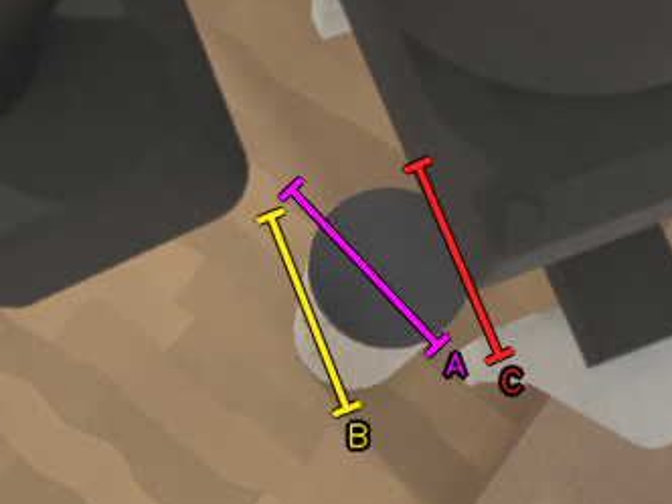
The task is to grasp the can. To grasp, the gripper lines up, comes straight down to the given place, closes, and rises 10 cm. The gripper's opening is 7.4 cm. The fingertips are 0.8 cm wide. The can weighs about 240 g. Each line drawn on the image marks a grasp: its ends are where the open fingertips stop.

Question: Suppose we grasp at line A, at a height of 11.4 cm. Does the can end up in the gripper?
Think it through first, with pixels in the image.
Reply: Open fingertips: (291, 189) and (437, 345)
Way in: clear.
The fingers overlap it by 2.0 cm from their tips.
Width at the pads: 5.4 cm
Once gripped, the pads press on it head-on.
Weight: about 240 g
Center of mass: (367, 305), 0.3 cm horizontally from the middle of where it's gripped
The pads can hold that.
Answer: Yes
